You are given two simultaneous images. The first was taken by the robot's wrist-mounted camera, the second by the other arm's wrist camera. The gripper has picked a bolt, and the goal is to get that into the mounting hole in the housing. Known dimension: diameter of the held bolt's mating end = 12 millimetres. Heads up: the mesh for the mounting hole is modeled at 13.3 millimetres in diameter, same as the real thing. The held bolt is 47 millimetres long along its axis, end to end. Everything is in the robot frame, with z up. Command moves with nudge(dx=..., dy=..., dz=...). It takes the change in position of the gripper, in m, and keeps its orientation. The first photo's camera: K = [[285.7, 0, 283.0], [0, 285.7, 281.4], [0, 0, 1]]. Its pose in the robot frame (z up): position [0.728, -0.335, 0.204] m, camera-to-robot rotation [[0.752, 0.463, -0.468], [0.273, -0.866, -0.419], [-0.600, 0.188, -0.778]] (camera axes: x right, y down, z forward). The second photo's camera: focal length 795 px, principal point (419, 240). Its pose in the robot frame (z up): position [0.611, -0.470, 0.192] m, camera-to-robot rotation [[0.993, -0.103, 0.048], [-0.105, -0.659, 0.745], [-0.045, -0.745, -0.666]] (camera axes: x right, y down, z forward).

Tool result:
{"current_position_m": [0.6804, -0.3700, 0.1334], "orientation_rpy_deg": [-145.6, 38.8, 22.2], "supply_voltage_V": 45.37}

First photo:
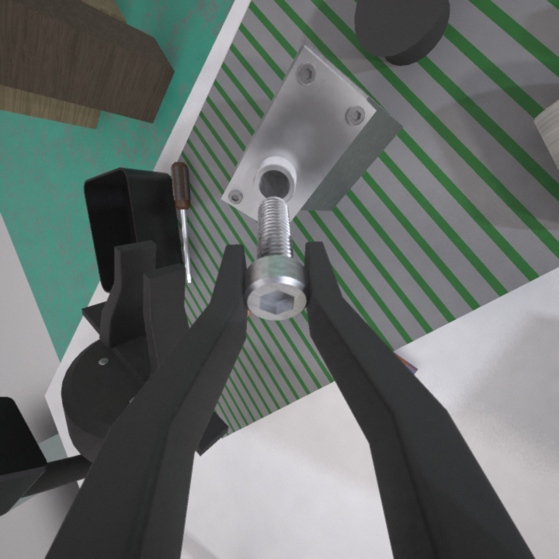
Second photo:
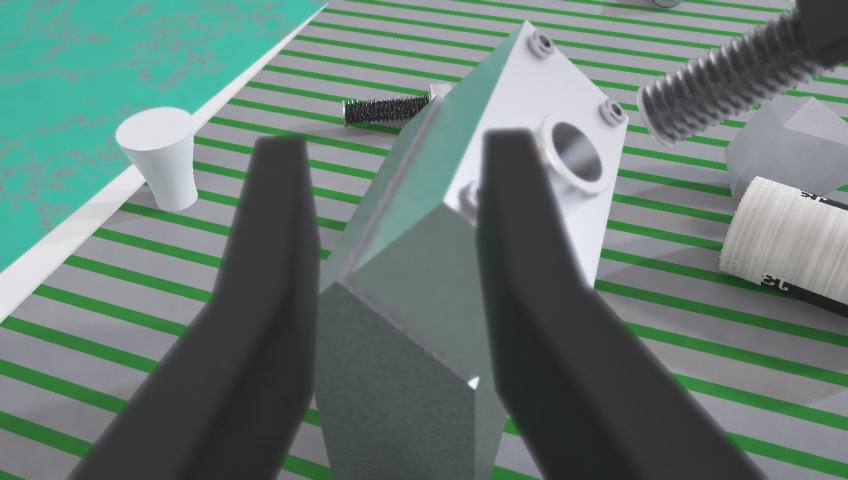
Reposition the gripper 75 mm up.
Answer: nudge(dx=0.0000, dy=0.0000, dz=0.0750)
